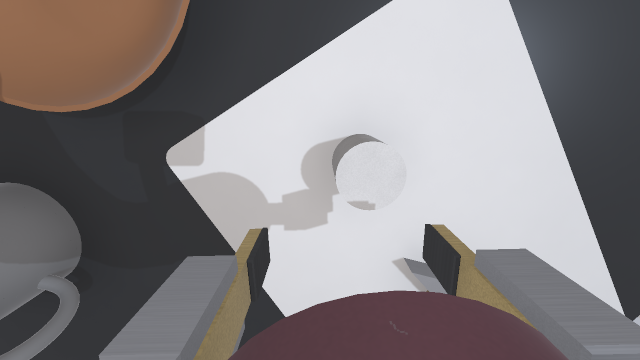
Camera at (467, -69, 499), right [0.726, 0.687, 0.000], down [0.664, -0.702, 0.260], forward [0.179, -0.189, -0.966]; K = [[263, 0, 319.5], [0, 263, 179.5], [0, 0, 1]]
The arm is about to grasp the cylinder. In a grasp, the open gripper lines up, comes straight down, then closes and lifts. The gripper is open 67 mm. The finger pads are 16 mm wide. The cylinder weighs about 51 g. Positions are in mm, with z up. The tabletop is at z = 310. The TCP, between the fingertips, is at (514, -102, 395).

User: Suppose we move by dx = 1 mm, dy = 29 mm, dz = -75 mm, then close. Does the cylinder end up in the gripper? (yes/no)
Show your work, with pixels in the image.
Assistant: Open fingertips: (317, 164) and (414, 161)
Their height above the table: 10 mm
Way in: clear.
The fingers overlap it by 36 mm from their tips.
Width at the pads: 39 mm
Once gripped, the pads press on it head-on.
Weight: about 51 g
Center of mass: (364, 168), 1 mm horizontally from the middle of where it's gripped
The pads can hold that.
Answer: yes

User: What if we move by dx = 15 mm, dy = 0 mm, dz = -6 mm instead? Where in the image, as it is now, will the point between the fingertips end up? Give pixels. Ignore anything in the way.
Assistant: (368, 257)

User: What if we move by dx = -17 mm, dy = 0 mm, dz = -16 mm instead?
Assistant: (318, 204)

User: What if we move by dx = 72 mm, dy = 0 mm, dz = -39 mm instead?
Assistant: (421, 282)

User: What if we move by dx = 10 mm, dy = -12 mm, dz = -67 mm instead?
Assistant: (334, 215)

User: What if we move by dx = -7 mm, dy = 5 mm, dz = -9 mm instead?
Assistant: (340, 217)

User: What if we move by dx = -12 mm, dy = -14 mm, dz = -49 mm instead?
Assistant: (308, 206)

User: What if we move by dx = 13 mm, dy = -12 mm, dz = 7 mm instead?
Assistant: (347, 287)
